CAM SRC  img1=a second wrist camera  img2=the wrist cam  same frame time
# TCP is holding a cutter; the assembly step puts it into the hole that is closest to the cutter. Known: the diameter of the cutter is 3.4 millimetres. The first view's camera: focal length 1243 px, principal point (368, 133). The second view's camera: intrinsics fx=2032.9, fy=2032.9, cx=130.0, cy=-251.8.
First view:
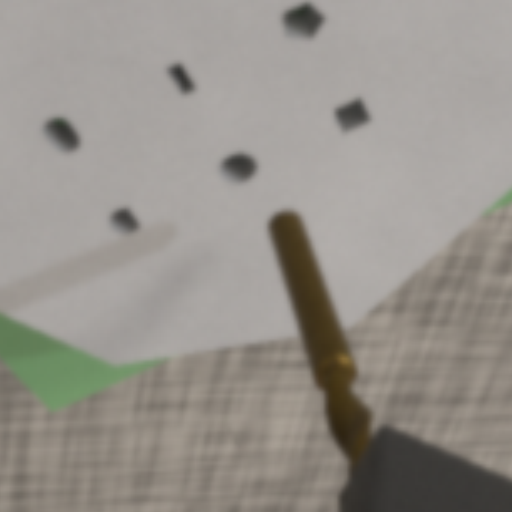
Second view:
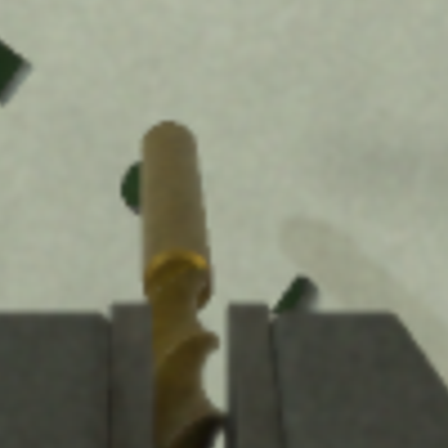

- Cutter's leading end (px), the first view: (285, 224)
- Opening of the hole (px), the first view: (238, 168)
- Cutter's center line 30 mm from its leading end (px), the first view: (353, 426)
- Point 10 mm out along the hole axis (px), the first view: (255, 239)
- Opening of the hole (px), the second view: (149, 188)
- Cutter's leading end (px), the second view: (168, 147)
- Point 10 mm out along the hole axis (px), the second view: (185, 216)
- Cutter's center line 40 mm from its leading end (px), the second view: (187, 423)
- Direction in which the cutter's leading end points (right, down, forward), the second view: [0.00, -0.07, 1.00]
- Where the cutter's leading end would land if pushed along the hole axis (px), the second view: (144, 131)
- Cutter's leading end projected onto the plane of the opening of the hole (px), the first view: (271, 175)
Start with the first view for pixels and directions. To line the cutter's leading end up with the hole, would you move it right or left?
Left
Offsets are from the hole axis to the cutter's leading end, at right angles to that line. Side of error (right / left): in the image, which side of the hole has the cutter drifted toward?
Right
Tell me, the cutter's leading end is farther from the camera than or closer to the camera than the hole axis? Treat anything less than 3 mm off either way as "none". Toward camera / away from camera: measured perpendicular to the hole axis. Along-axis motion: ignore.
none
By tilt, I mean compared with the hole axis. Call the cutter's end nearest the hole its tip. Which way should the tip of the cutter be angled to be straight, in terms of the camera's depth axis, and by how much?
Toward the camera, 13°
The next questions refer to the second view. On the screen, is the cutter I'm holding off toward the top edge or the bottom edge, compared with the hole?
top
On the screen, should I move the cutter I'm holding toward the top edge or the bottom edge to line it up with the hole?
bottom
